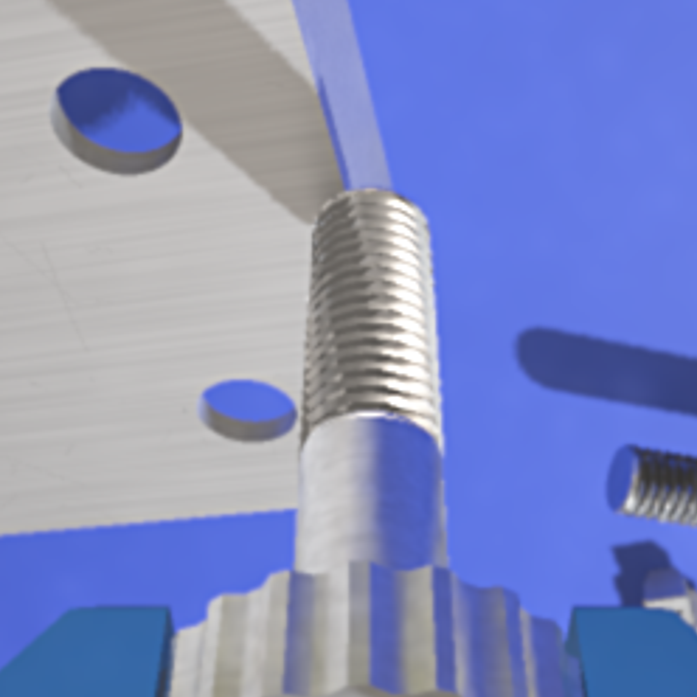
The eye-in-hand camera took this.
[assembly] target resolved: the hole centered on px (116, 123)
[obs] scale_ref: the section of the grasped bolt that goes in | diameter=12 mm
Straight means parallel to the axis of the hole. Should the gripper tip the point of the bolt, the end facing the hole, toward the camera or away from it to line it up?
Toward the camera
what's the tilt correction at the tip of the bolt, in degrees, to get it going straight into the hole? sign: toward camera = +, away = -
+7°
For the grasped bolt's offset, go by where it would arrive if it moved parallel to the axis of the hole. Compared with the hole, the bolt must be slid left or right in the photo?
Left
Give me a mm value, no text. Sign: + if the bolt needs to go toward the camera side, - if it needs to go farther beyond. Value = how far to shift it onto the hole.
6
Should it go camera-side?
Yes.
